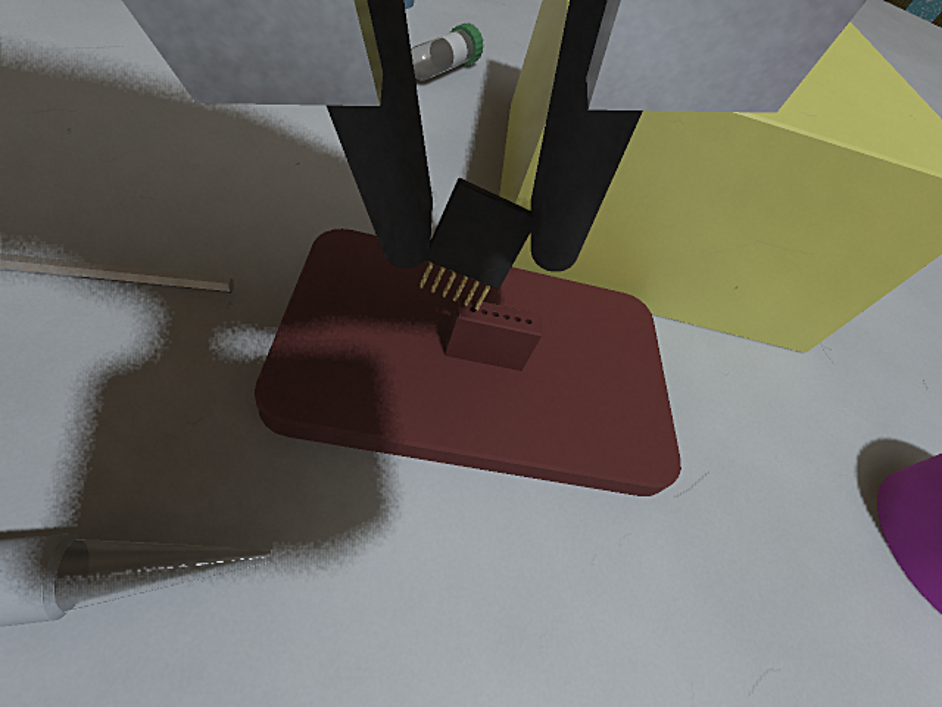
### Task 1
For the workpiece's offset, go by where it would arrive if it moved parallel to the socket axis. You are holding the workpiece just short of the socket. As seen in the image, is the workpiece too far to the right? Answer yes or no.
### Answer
No
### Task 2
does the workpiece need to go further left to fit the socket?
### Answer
no
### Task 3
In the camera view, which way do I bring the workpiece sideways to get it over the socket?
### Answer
To the right
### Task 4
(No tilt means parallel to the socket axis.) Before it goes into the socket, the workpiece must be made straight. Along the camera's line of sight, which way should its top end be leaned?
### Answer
Toward the camera
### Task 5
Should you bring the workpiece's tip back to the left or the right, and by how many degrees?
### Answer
The right, 7.3°
